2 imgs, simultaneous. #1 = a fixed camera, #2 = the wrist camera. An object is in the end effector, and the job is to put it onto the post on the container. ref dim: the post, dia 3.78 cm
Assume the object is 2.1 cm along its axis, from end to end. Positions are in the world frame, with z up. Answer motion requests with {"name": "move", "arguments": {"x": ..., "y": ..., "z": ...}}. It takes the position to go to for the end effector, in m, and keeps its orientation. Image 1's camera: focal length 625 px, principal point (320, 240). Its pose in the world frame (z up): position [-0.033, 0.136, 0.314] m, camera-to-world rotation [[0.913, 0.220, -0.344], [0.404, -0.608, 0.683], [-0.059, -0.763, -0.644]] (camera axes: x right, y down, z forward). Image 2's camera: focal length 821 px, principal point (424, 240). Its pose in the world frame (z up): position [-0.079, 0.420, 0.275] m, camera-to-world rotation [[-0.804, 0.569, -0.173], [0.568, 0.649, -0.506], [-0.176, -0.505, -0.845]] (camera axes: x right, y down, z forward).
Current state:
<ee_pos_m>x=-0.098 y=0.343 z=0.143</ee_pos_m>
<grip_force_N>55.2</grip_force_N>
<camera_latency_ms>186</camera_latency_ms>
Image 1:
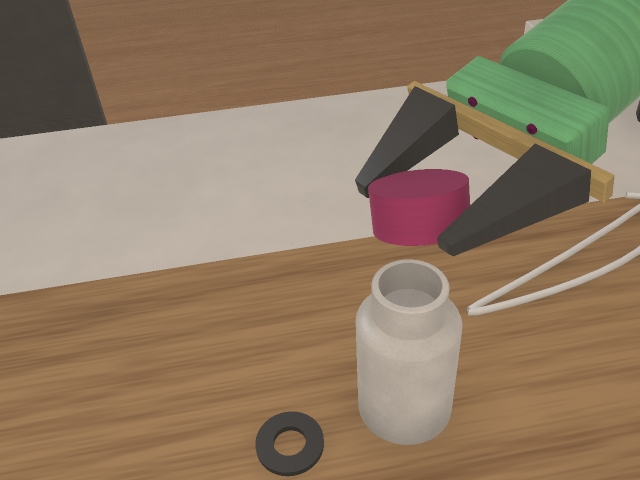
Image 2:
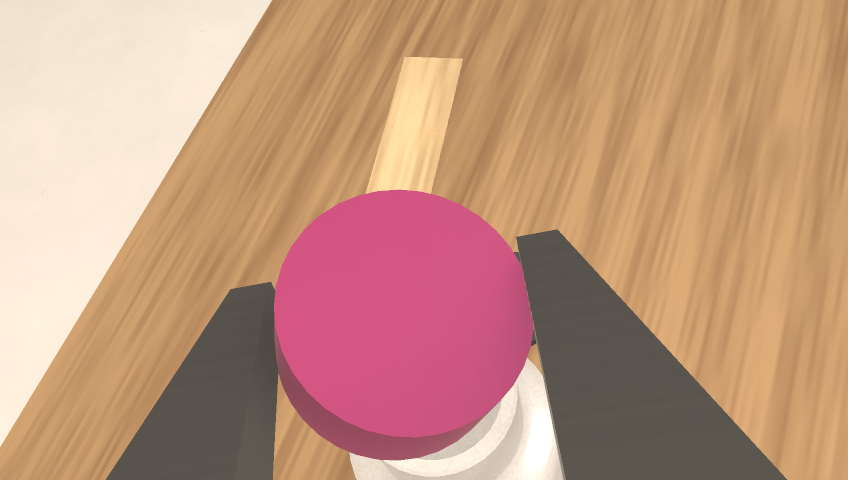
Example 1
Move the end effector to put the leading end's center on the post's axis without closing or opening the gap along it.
{"name": "move", "arguments": {"x": -0.102, "y": 0.342, "z": 0.143}}
